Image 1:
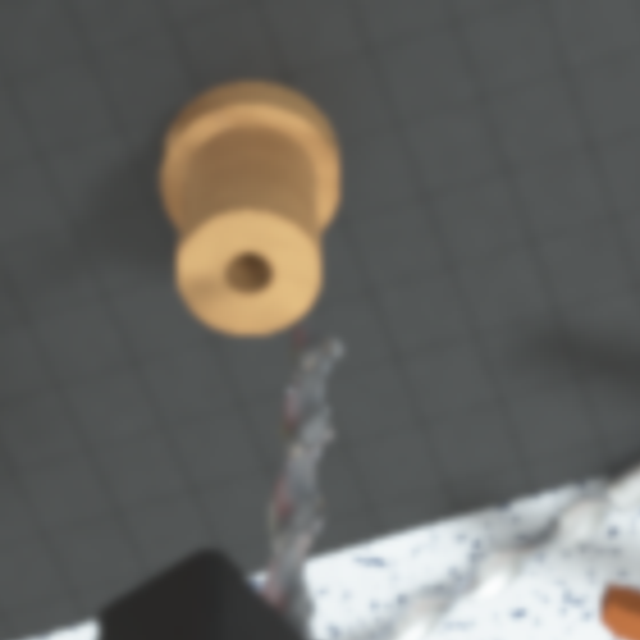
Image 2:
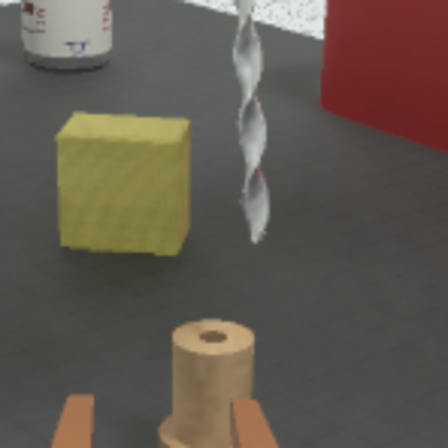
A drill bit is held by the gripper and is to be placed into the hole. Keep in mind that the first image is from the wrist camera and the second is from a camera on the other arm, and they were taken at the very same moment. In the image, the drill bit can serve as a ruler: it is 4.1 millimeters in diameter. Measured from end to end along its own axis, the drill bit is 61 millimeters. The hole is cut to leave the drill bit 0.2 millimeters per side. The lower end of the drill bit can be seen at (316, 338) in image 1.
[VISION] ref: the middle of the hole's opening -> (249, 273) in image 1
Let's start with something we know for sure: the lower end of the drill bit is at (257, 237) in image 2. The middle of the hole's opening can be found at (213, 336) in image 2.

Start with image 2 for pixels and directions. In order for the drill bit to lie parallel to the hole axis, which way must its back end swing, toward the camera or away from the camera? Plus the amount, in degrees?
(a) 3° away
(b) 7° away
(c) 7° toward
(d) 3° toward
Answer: d
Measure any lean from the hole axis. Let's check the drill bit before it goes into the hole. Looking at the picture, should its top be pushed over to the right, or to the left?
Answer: Right
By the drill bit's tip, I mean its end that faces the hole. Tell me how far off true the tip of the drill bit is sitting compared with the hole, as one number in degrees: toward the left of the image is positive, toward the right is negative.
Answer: -5°
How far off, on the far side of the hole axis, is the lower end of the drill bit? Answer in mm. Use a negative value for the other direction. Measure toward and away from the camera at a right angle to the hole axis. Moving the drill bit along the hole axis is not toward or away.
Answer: -3.5
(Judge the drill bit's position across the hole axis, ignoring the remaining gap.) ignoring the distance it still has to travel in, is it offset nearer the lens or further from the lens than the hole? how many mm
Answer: nearer the lens, 3.5 mm
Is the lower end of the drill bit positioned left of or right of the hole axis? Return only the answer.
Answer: right
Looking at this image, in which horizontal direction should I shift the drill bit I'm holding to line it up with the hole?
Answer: To the left.
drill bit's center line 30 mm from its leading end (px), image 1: (289, 591)
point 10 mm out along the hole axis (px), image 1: (247, 334)
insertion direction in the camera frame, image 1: [0.00, -0.49, 0.87]
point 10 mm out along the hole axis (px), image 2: (214, 275)
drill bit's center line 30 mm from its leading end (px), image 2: (245, 24)
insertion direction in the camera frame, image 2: [-0.03, 0.87, 0.48]
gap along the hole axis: 17.5 mm
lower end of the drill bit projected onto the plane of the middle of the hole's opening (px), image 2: (253, 347)
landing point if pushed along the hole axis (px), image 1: (313, 230)
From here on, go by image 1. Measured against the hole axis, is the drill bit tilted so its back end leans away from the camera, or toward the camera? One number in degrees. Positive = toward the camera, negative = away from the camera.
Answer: -4
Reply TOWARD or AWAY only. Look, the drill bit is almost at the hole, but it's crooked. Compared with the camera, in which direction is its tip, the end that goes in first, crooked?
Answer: TOWARD
